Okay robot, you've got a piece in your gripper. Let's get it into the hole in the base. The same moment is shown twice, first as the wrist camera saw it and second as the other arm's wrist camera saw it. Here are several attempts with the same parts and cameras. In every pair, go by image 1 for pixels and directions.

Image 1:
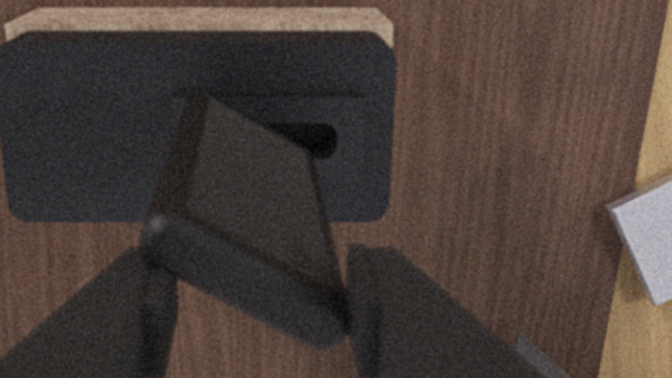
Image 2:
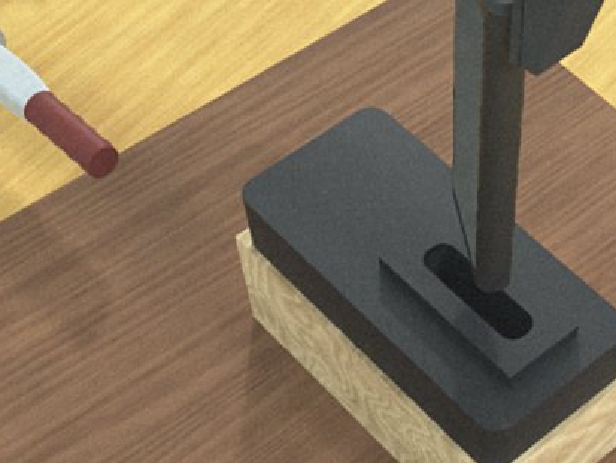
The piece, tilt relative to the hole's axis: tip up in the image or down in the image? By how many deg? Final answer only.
0°

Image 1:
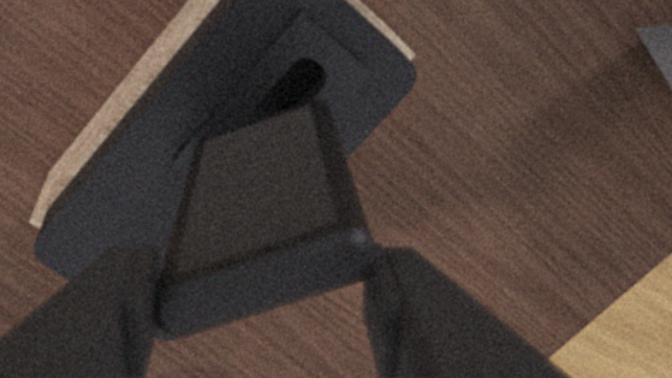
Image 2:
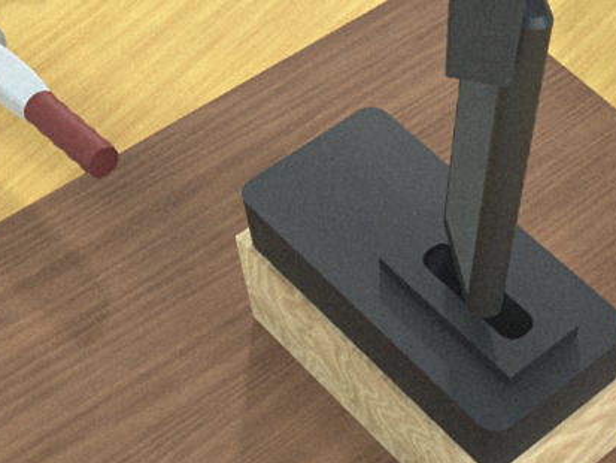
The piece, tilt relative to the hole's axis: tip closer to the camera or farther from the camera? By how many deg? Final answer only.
Farther, 5°

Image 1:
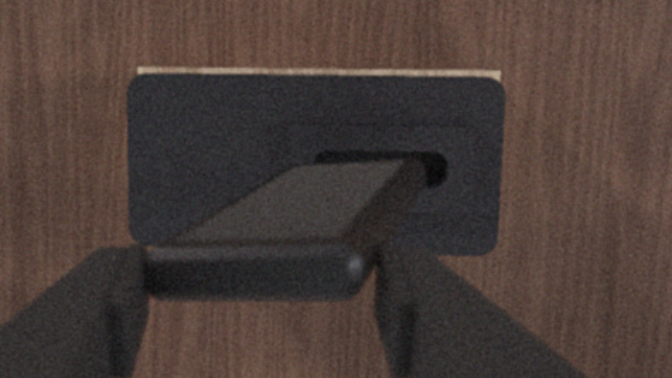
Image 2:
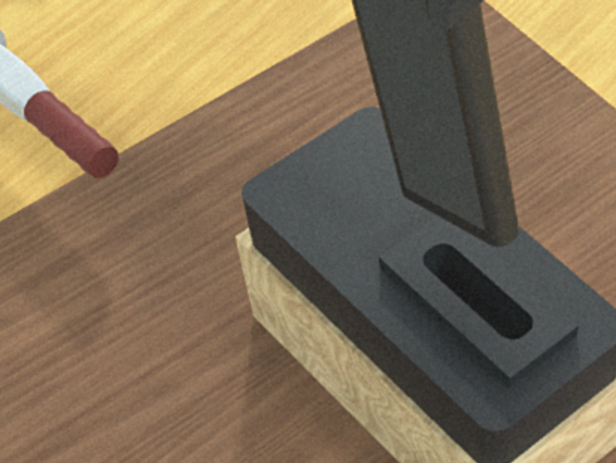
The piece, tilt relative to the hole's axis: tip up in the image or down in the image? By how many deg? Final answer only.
Up, 3°

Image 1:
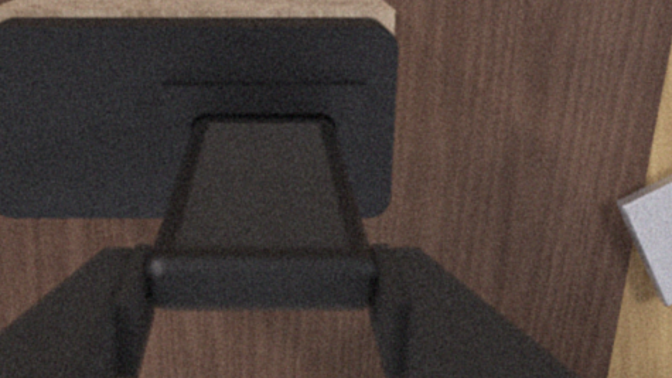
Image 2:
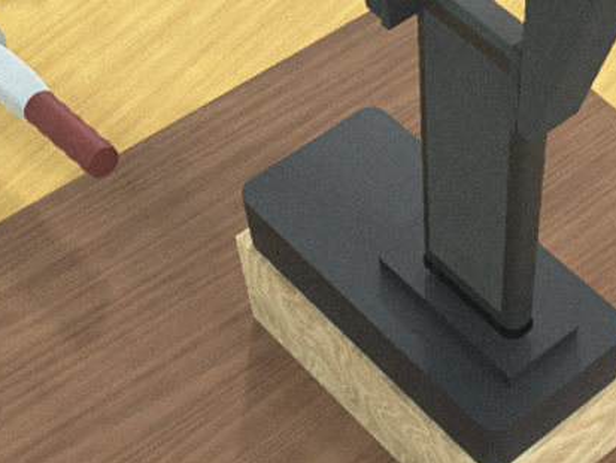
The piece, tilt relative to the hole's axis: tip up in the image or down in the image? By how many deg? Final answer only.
0°
